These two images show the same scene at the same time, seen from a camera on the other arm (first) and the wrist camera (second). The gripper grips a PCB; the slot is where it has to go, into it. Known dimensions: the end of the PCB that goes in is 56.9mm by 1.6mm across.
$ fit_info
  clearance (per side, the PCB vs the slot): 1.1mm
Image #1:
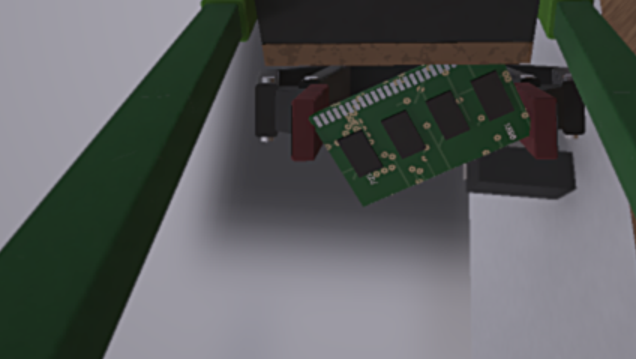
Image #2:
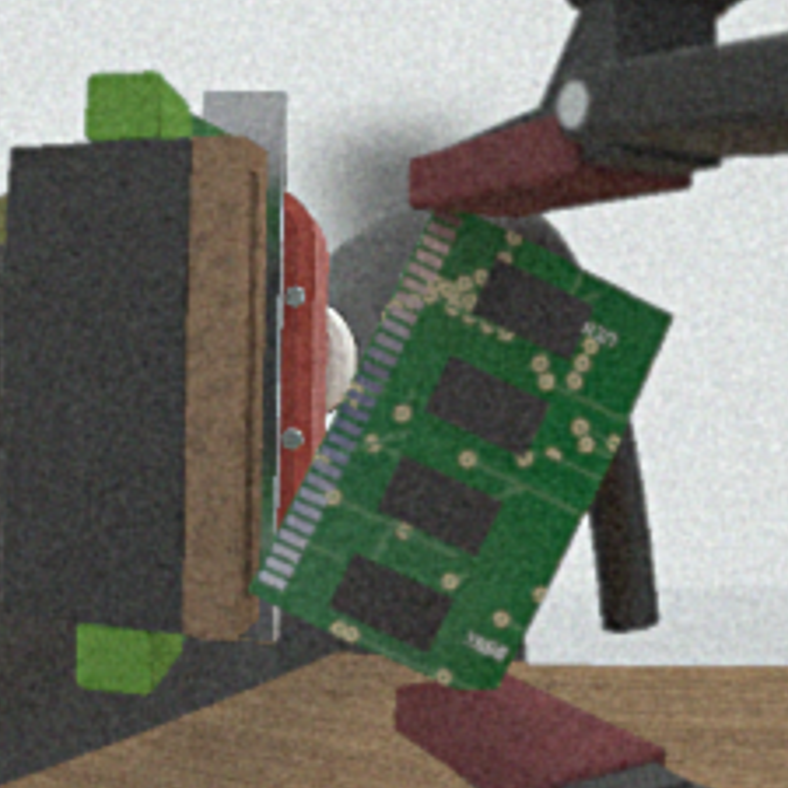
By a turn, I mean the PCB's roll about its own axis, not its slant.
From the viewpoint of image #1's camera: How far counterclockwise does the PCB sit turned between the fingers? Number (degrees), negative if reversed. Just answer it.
3.6
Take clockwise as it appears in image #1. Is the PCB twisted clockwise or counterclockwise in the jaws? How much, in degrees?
3.6° counterclockwise
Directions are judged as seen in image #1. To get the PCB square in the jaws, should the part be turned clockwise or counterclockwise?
clockwise
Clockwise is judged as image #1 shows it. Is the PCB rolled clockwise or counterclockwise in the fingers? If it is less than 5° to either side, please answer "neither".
neither
